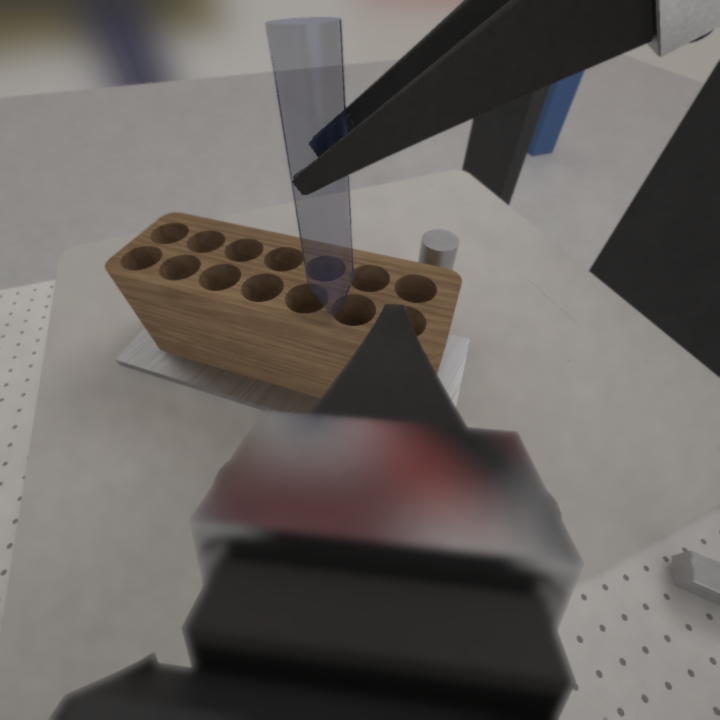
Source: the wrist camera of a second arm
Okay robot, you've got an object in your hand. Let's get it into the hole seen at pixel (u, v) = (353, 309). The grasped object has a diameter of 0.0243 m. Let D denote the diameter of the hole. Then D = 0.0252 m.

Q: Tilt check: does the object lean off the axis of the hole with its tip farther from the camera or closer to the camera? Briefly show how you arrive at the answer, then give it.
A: If it were straight, the object would be seen about 45° from end-on
It's seen about 51° from end-on
Its top leans 51 - 45 = 6° farther from the camera, so its tip points closer to the camera
Answer: closer
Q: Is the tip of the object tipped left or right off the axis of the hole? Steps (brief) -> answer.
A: Tip at [333, 311]
50 mm back along its center line: [324, 225]
If it were straight, that would be at [328, 231]
The difference has a component of 3.2 px left
At about 2.22 px/mm, that's 3.2 / 2.22 = 1.4 mm
Its top leans asin(1.4 / 50) = 2° that way, so its tip points right
Answer: right
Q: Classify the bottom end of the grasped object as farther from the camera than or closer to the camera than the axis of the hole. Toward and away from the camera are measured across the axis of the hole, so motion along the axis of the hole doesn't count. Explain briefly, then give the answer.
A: Tip at [333, 311], hole at [353, 309]
Gap along the axis ≈ 0.5 mm
Pushed straight in, it lands at [334, 311]
Its miss has a component of 1.6 px closer to the camera
Scale that way ≈ 1.27 px/mm
Offset = 1.6 / 1.27 = 1.3 mm
Answer: closer
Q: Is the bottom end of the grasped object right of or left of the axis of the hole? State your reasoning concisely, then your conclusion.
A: Tip at [333, 311], hole at [353, 309]
Gap along the axis ≈ 0.5 mm
Pushed straight in, it lands at [334, 311]
Its miss has a component of 19.9 px left
Scale that way ≈ 1.79 px/mm
Offset = 19.9 / 1.79 = 11.1 mm
Answer: left
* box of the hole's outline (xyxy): [331, 294, 376, 325]
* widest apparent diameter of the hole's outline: 45 px
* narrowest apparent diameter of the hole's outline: 32 px
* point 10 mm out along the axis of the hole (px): [353, 296]
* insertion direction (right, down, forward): [0.00, 0.61, 0.79]
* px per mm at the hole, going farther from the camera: 1.3
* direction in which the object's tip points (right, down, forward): [0.03, 0.69, 0.73]
